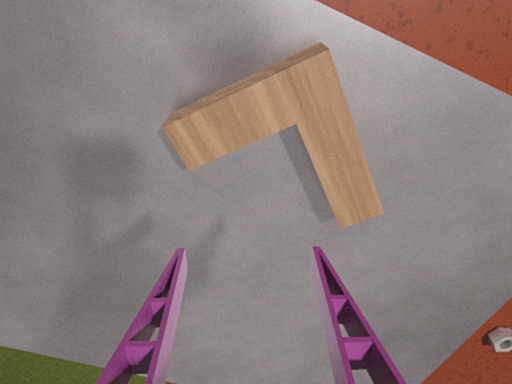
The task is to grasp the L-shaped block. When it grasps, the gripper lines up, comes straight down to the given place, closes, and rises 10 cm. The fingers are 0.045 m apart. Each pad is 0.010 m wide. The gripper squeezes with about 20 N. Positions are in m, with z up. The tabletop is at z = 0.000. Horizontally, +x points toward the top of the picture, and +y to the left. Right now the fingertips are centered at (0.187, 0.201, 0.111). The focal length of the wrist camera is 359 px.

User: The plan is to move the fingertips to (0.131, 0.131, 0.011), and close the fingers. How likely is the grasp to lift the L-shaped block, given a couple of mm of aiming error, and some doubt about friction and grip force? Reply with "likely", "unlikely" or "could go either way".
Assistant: unlikely
